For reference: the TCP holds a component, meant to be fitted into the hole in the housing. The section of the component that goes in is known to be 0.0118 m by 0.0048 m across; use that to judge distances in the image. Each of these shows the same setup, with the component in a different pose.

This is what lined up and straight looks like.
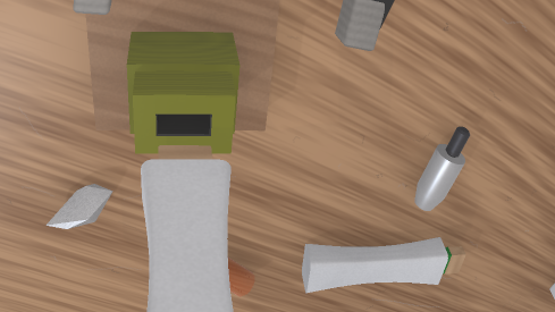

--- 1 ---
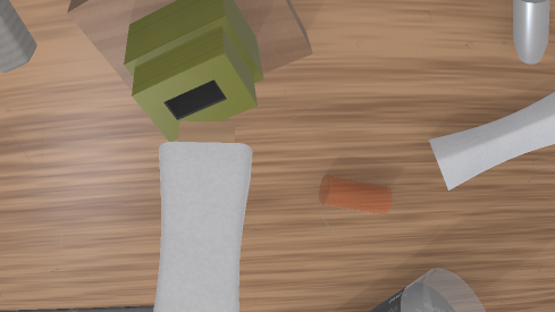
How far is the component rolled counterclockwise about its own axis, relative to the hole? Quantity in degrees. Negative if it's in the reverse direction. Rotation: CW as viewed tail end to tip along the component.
-28
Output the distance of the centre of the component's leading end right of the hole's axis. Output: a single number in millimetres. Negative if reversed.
2.5
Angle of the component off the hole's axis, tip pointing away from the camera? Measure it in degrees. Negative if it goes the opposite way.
-2
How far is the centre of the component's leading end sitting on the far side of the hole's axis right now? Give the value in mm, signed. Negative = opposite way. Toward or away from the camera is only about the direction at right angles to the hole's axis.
-1.0
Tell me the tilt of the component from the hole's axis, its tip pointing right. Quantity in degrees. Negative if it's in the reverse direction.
4

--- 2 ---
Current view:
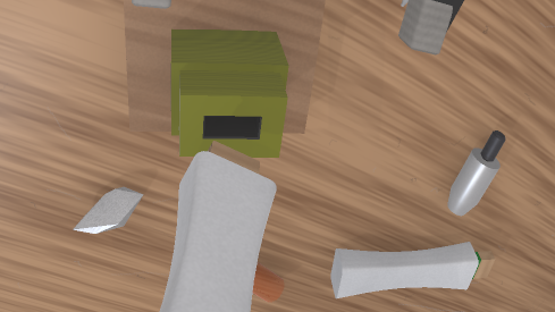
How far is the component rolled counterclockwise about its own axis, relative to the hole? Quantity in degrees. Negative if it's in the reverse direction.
-22
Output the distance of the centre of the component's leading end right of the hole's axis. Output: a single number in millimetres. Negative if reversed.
-0.9
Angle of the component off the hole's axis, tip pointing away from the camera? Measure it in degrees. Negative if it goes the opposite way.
3
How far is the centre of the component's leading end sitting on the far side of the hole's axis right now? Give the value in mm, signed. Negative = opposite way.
3.8
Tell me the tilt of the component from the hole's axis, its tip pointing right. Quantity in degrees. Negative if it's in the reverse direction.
10

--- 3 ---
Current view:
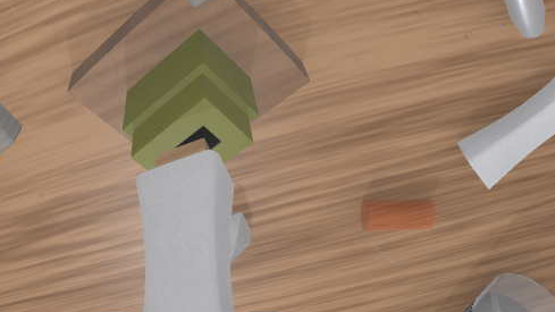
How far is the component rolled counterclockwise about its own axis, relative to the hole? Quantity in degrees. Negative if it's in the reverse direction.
-20
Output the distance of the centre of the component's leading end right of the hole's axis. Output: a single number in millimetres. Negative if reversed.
-1.7
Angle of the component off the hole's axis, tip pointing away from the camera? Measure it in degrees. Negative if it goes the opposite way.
0
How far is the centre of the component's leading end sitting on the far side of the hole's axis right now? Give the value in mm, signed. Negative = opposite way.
-3.6
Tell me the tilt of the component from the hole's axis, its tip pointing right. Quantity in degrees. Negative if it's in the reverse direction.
0

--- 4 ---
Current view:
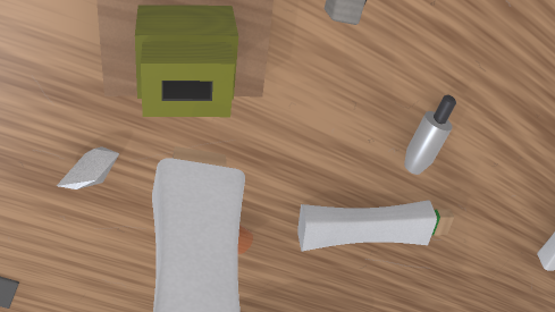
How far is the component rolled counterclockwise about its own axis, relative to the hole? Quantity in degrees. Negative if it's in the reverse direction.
-9
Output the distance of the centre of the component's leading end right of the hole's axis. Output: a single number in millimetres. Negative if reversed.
1.9
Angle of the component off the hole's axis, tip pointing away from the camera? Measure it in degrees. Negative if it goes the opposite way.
5
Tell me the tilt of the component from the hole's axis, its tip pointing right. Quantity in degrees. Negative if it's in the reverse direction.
2

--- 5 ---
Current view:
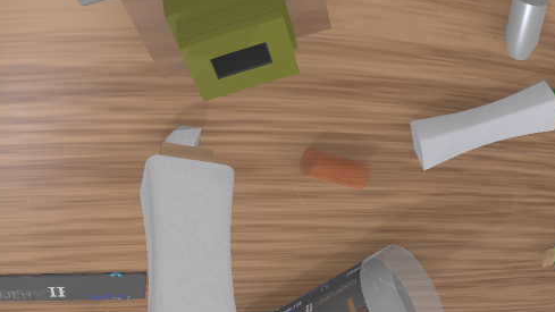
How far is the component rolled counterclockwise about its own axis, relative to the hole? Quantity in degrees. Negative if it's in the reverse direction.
-32
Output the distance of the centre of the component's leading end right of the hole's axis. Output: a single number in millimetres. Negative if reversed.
-16.3
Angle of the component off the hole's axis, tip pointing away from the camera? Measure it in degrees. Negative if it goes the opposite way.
10
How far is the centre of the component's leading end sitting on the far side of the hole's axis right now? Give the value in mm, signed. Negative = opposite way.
11.5
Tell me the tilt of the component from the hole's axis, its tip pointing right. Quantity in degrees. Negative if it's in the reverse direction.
2

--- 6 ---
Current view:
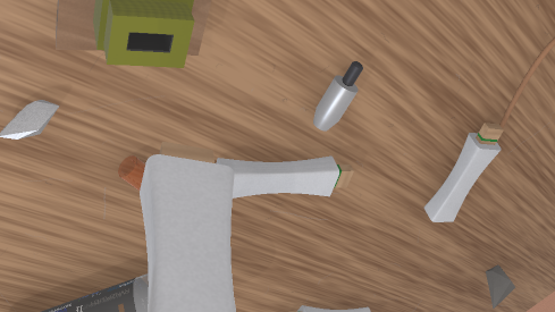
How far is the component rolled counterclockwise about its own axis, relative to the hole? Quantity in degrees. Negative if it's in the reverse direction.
-2
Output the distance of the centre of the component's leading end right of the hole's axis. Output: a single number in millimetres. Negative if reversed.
1.2
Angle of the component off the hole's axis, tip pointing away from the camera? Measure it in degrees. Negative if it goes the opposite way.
8
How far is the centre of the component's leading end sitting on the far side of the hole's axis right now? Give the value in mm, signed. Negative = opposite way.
-2.6
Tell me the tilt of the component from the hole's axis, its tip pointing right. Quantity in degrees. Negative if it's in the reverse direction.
8

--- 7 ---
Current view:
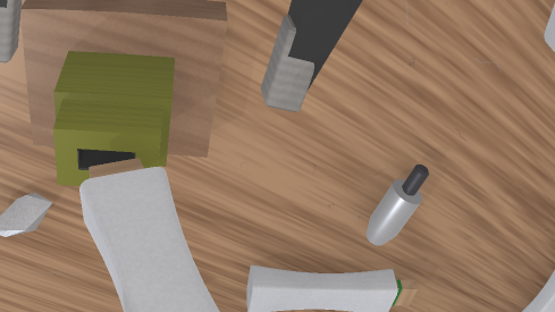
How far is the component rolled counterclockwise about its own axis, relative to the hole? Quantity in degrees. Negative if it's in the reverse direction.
4
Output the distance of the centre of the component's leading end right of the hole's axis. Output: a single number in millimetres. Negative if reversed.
2.2
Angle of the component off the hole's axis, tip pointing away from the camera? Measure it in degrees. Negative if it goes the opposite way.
11
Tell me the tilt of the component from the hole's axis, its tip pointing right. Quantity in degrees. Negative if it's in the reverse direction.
-16
